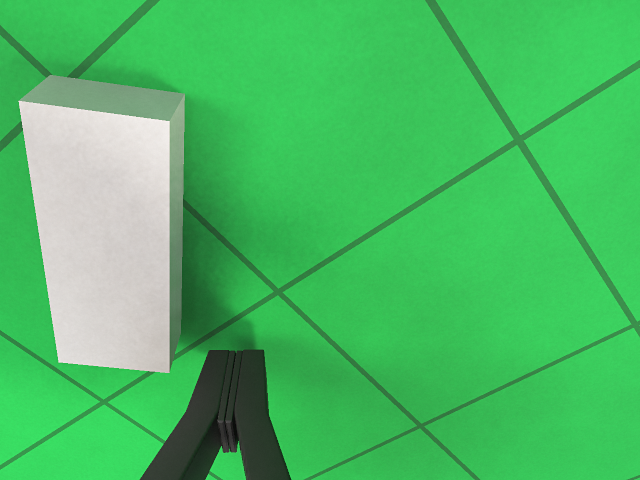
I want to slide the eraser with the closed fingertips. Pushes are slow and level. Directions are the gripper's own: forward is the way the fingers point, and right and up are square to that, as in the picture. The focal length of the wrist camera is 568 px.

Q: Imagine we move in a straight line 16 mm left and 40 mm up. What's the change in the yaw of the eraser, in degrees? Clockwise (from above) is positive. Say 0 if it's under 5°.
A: 0

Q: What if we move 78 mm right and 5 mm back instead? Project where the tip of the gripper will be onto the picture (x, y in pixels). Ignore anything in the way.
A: (584, 378)

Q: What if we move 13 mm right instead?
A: (295, 364)
